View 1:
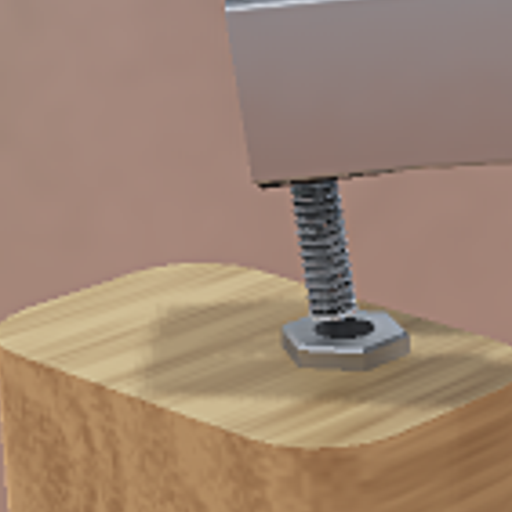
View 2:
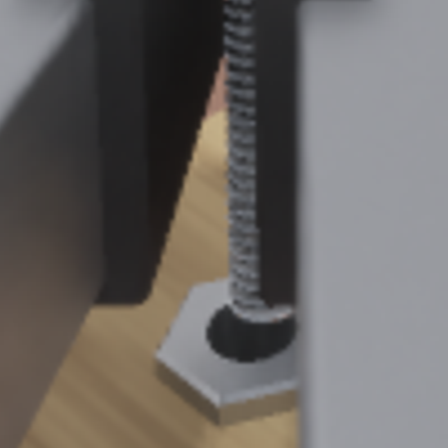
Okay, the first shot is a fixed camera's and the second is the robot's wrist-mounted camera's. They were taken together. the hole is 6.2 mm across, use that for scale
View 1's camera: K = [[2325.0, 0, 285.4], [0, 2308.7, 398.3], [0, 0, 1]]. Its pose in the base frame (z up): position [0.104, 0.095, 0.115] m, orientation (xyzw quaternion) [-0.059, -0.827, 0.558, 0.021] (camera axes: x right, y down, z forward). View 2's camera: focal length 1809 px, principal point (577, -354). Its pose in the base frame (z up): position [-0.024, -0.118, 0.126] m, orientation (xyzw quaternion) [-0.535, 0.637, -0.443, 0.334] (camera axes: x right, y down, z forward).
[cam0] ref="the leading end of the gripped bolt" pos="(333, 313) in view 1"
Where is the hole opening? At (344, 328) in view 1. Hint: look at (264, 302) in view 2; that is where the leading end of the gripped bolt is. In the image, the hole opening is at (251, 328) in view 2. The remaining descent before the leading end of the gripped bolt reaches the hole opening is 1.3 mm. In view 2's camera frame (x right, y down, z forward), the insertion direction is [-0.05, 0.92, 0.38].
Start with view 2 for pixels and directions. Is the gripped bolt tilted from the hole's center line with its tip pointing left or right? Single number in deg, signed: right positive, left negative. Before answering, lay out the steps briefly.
Tip at (264, 302)
10 mm back along its center line: (263, 174)
If it were straight, that would be at (262, 185)
The difference has a component of 1.4 px right
At about 15.15 px/mm, that's 1.4 / 15.15 = 0.1 mm
Its rear end leans asin(0.1 / 10) = 1° that way, so its tip points left
So: -1
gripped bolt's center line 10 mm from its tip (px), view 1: (319, 219)
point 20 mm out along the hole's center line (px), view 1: (340, 135)
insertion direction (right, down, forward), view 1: [0.03, 0.93, 0.38]
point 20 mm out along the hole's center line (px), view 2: (245, 87)
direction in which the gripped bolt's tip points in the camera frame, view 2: [-0.04, 0.96, 0.27]
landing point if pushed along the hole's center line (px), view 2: (265, 317)
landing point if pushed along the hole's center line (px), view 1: (333, 325)
